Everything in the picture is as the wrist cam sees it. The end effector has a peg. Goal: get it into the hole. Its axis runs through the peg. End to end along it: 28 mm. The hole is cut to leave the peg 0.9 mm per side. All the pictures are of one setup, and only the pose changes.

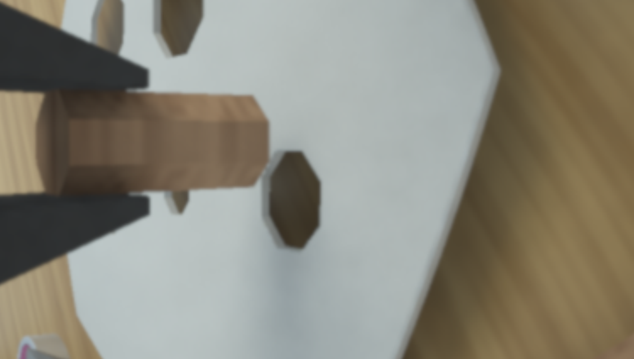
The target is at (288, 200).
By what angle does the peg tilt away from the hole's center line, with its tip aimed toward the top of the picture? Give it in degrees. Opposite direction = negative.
0.6

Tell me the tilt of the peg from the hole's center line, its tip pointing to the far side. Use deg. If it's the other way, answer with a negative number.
0.7
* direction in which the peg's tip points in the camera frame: [0.85, 0.00, 0.52]

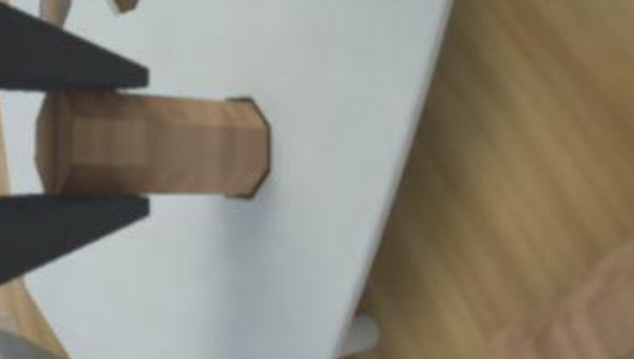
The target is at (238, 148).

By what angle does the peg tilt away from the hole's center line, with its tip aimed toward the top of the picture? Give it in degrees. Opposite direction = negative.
-2.5

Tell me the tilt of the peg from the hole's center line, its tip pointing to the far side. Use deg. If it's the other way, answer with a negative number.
-0.5
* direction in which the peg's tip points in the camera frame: [0.83, 0.05, 0.56]

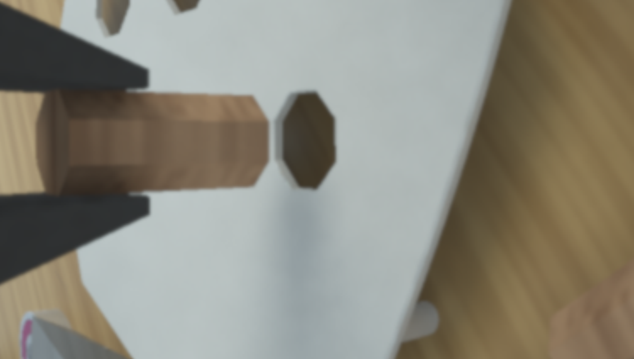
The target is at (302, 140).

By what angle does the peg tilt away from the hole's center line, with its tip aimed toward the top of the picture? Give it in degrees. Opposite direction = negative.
0.0

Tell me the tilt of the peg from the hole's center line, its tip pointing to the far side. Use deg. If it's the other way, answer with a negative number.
0.0
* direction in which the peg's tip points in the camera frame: [0.85, 0.00, 0.52]

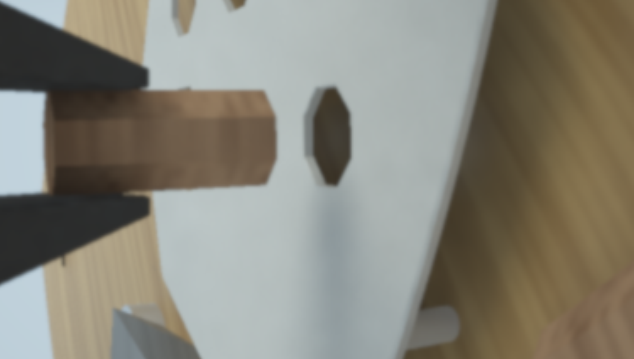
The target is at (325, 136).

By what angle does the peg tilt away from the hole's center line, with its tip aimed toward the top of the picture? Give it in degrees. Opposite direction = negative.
1.2

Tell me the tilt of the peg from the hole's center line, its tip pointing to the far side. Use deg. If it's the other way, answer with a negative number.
0.0
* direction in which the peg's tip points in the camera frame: [0.94, -0.02, 0.33]

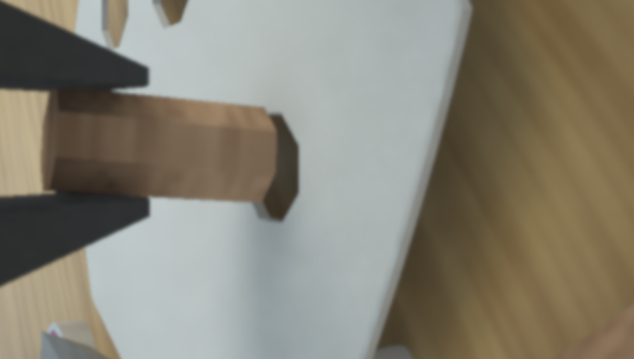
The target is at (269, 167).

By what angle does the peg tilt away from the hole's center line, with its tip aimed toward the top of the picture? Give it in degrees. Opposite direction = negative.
-5.0

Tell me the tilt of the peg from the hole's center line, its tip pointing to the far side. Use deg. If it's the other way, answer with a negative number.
-3.8
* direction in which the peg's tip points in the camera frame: [0.93, 0.08, 0.36]

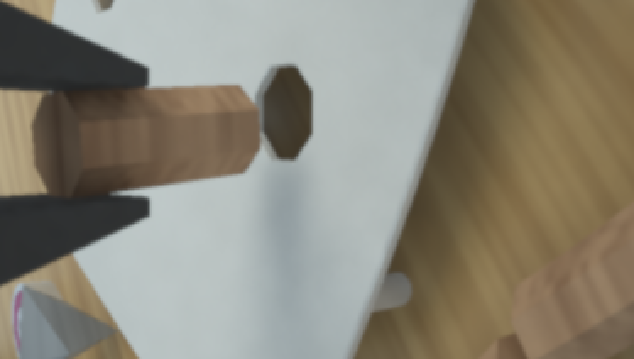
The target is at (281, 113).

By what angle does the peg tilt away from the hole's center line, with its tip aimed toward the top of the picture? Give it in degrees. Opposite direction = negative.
3.9

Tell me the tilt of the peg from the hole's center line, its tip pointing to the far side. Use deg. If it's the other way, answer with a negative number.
8.8
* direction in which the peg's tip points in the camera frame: [0.76, -0.07, 0.65]

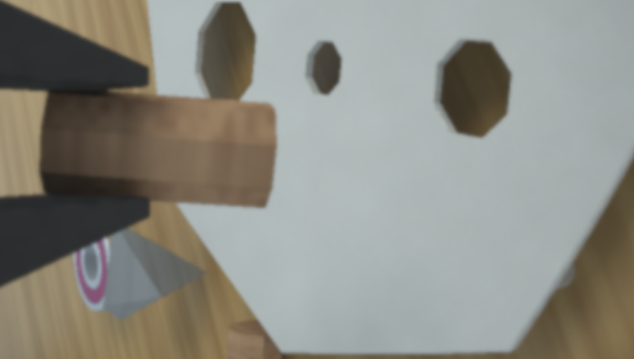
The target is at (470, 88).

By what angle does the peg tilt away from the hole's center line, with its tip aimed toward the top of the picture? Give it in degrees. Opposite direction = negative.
-3.4

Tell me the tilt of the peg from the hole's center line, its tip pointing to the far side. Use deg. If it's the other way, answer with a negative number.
-27.7
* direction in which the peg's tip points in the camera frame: [1.00, 0.07, 0.07]

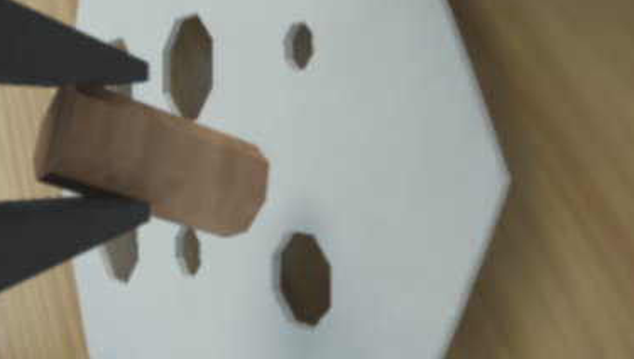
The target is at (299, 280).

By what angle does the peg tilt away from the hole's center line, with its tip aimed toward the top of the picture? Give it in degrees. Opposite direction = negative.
-18.2
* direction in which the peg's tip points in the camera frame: [0.83, 0.31, 0.45]
